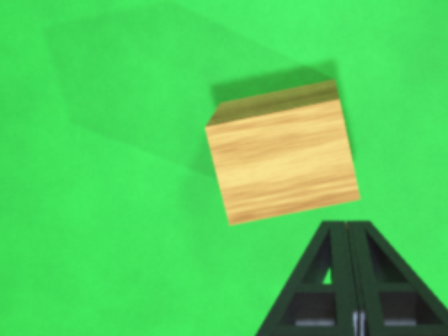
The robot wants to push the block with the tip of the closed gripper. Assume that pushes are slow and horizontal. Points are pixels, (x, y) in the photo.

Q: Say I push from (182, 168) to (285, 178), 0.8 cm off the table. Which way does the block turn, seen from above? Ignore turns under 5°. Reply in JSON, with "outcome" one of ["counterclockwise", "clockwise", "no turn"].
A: {"outcome": "counterclockwise"}
